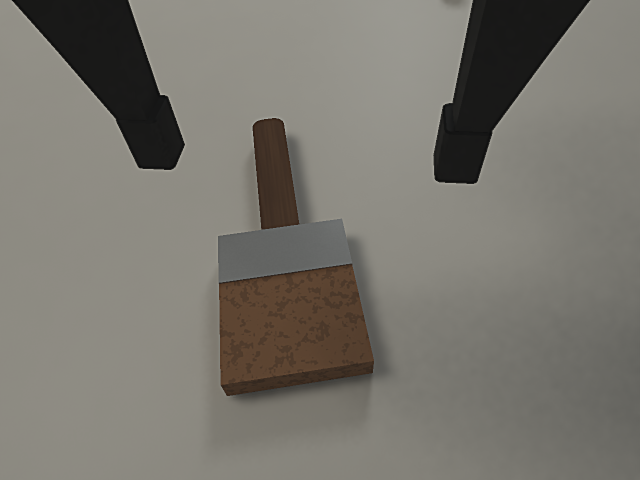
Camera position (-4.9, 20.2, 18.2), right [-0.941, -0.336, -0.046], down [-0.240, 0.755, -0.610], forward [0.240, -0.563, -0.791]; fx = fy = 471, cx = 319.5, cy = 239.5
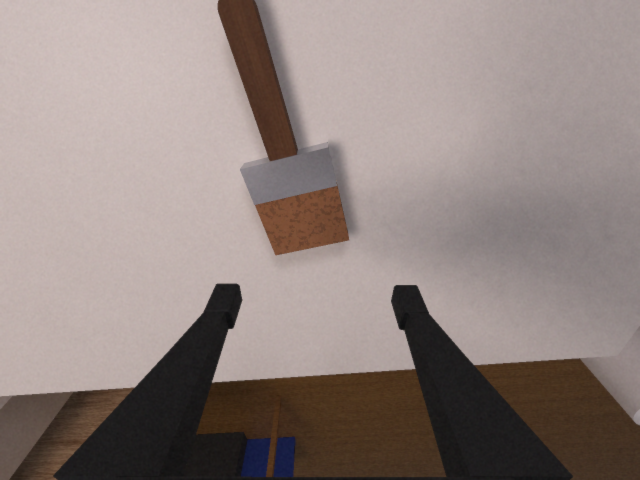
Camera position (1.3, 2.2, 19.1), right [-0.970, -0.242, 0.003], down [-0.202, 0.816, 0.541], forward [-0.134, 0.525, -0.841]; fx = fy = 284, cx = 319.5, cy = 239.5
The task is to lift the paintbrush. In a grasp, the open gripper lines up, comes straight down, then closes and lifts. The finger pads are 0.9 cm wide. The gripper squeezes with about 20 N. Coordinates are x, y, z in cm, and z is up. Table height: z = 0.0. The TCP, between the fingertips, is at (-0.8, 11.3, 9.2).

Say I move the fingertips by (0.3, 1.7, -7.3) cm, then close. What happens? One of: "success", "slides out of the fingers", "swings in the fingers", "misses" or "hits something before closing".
misses

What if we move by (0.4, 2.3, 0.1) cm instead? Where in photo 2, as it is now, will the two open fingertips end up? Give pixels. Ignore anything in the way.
(227, 324) and (367, 325)

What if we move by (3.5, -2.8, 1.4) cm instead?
(143, 245) and (340, 247)

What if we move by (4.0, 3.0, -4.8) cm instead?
(191, 263) and (300, 264)

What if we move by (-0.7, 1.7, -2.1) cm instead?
(259, 291) and (384, 292)

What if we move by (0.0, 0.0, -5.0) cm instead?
(260, 235) and (374, 236)

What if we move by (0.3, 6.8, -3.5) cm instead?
(238, 326) and (340, 327)

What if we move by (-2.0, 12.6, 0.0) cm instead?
(253, 424) and (352, 424)

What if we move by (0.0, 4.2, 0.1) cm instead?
(233, 348) and (363, 349)
